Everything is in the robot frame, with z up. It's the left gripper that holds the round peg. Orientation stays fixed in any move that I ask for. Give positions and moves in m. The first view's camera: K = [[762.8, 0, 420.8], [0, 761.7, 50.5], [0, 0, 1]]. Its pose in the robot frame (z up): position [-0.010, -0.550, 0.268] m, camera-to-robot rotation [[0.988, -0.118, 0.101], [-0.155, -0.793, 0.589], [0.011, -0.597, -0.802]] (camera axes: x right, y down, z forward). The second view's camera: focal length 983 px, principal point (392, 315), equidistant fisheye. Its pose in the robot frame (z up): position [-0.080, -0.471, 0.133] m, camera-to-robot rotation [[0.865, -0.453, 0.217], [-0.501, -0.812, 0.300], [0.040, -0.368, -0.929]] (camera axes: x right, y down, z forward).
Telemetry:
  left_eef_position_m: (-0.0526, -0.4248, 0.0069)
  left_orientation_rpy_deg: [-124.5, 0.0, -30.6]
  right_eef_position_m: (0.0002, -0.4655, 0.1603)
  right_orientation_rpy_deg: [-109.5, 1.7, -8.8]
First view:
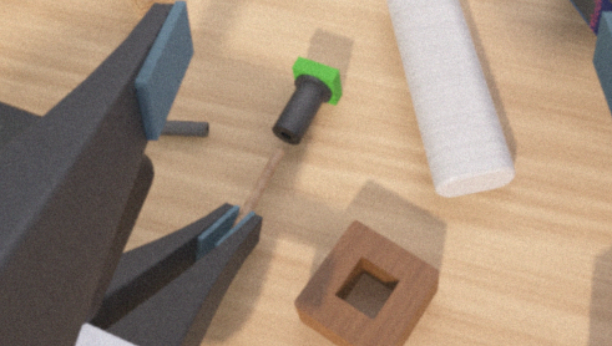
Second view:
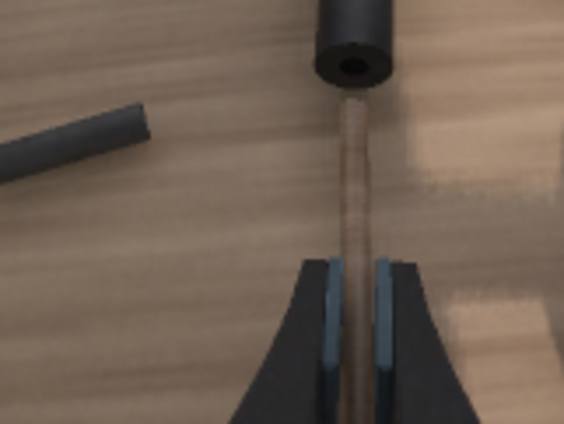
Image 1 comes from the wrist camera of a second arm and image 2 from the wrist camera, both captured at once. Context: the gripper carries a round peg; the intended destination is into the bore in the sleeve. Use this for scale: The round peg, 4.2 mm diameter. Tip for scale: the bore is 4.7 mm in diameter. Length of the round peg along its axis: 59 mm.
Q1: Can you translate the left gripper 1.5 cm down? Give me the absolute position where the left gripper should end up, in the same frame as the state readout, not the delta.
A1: (-0.0526, -0.4248, -0.0081)
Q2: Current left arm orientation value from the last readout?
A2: [-124.5, 0.0, -30.6]
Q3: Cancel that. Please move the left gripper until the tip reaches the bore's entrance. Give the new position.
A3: (-0.0500, -0.4203, 0.0092)
